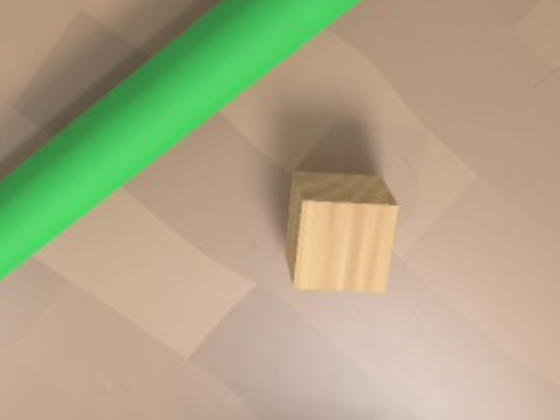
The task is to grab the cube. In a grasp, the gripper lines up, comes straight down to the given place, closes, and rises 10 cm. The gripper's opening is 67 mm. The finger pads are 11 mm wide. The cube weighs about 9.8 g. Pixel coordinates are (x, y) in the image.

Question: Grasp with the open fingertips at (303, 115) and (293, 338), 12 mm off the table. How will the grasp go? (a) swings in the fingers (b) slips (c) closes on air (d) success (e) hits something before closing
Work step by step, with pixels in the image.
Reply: Way in: clear.
The fingers overlap it by 13 mm from their tips.
Width at the pads: 25 mm
Once gripped, the pads press on it head-on.
Weight: about 9.8 g
Center of mass: (338, 230), 11 mm horizontally from the middle of where it's gripped
The pads can hold that.
Answer: d
